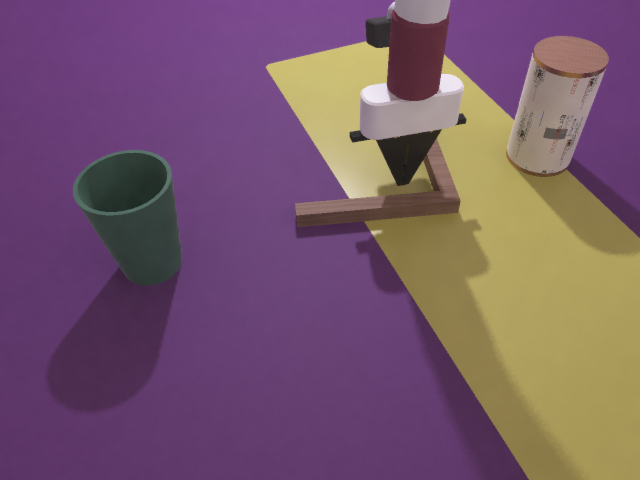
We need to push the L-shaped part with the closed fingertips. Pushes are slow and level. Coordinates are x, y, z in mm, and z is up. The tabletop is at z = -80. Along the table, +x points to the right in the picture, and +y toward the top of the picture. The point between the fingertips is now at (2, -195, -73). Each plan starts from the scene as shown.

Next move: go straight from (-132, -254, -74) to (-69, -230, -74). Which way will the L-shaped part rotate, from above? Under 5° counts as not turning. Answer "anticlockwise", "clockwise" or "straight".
straight

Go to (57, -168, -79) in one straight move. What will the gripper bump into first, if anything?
The L-shaped part

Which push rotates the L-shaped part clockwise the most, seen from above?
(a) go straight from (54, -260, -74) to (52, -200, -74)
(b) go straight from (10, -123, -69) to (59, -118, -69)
(b)

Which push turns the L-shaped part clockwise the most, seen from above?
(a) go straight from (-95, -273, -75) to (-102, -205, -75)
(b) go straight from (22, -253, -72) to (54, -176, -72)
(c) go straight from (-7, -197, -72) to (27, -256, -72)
(a)
